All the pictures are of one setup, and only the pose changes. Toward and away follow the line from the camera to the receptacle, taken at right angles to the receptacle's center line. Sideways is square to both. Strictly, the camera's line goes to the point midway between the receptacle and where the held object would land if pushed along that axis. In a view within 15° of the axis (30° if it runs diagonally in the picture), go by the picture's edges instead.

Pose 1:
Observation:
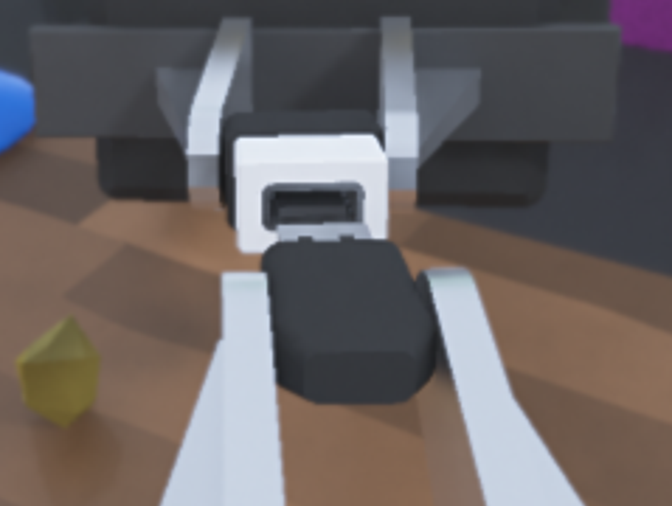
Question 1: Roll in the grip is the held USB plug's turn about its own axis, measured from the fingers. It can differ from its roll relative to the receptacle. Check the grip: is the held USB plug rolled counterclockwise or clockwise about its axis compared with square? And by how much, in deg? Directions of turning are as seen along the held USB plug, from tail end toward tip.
0°
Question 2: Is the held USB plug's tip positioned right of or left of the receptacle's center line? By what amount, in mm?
0.0 mm
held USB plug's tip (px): [321, 239]
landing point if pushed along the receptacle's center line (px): [312, 206]

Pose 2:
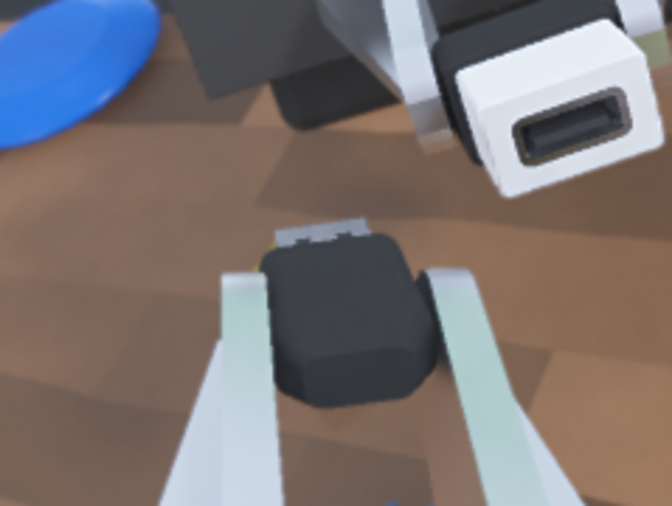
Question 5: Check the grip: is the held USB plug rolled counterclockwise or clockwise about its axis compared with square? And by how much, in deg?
7° counterclockwise
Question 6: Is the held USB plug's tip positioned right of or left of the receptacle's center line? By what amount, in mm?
35.0 mm left
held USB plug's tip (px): [321, 239]
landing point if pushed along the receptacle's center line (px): [321, 237]
